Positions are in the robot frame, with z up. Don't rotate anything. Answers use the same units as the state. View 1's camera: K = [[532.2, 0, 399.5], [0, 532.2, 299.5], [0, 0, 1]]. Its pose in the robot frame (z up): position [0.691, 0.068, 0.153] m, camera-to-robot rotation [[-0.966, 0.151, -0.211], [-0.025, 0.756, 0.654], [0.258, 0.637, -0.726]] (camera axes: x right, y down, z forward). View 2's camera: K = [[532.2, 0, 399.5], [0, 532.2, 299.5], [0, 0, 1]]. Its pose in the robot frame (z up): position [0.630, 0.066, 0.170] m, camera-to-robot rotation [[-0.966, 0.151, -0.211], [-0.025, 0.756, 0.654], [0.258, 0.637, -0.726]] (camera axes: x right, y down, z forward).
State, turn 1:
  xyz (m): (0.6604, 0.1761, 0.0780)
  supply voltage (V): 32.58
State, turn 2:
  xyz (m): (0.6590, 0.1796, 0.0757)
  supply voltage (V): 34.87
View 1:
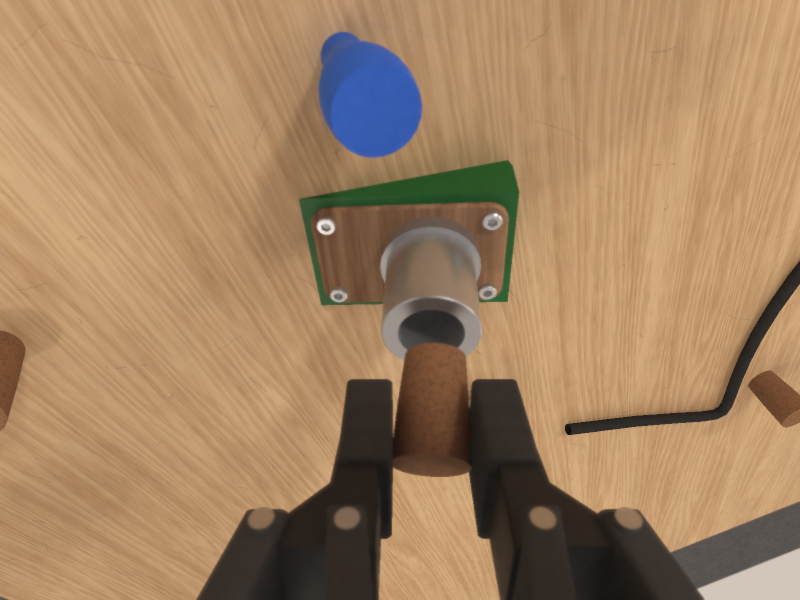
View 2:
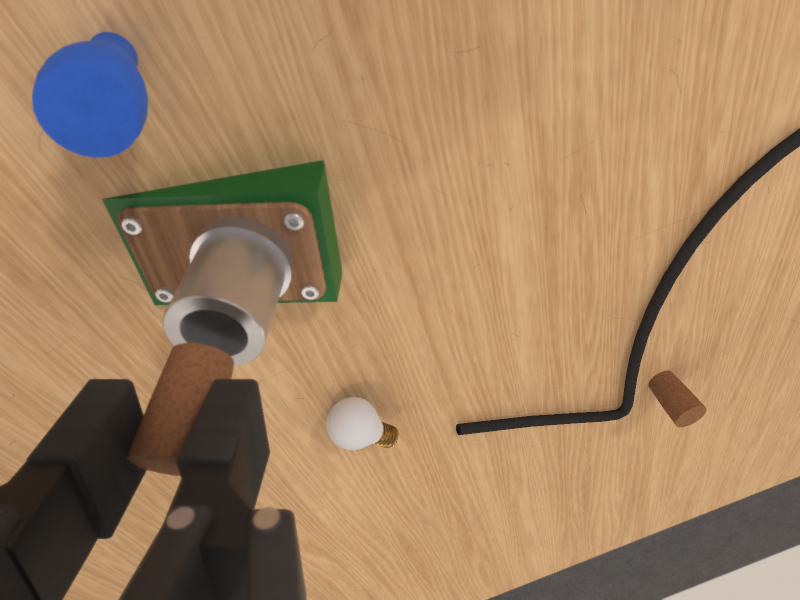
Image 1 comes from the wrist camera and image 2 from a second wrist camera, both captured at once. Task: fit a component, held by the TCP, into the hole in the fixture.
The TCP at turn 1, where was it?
(0.6604, 0.1761, 0.0780)
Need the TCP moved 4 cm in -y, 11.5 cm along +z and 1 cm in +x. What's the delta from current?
(0.0100, -0.0400, 0.1150)
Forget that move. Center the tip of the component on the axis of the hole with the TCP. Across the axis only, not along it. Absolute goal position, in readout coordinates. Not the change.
(0.6598, 0.1822, 0.0754)
